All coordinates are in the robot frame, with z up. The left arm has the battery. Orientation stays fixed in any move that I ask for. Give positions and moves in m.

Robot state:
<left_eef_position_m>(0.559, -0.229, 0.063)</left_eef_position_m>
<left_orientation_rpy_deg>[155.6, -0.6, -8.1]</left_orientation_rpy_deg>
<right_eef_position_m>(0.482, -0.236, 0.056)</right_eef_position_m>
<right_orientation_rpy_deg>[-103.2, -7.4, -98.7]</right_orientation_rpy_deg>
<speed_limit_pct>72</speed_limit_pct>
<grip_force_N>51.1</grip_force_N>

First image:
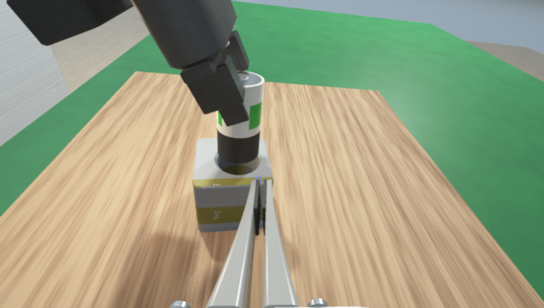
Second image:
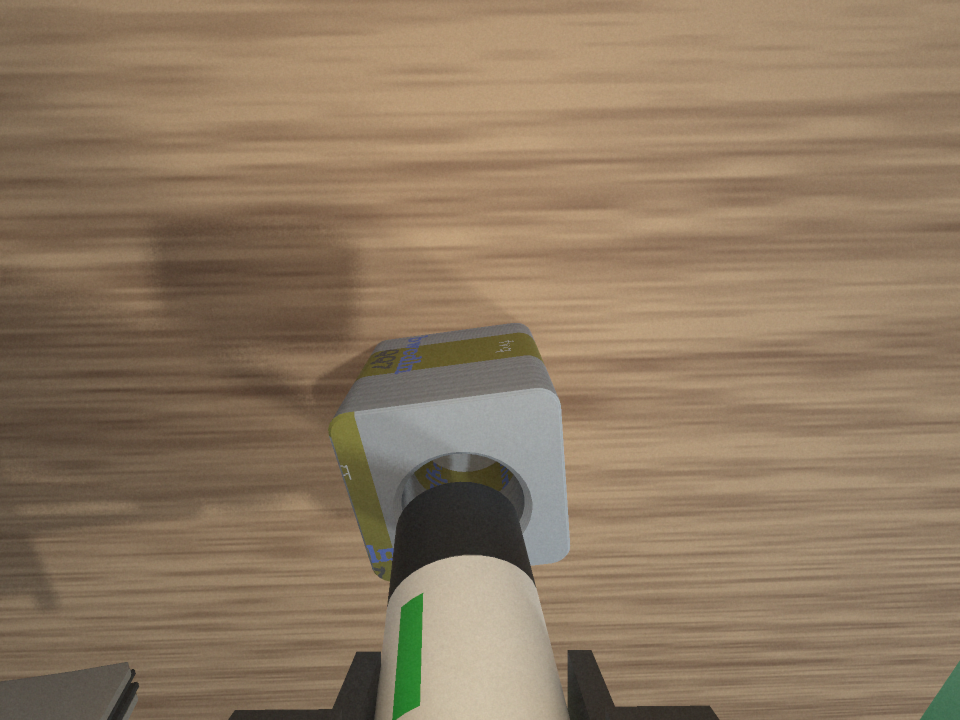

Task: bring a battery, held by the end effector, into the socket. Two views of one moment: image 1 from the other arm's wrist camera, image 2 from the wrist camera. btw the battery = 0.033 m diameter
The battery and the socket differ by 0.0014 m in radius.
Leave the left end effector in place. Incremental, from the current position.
(0.000, 0.000, 0.000)
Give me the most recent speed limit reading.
72%
